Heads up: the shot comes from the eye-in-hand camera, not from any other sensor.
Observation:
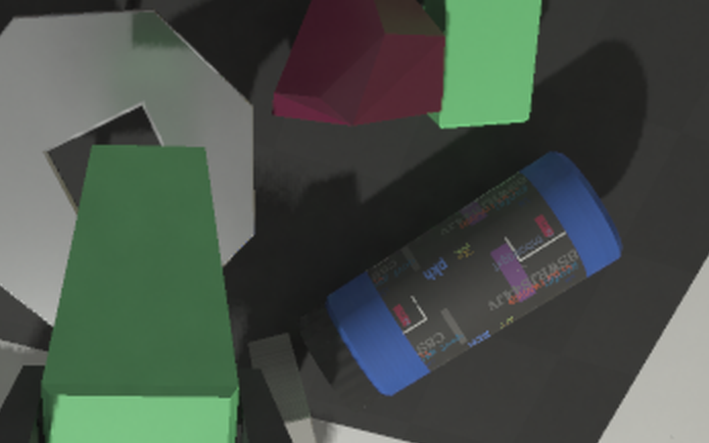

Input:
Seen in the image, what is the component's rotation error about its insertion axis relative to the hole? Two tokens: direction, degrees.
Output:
clockwise 27
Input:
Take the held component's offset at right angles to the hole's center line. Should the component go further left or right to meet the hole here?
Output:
left
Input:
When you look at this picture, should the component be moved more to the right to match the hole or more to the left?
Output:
left
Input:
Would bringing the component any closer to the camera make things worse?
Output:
Yes
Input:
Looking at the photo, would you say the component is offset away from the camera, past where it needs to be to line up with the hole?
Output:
No
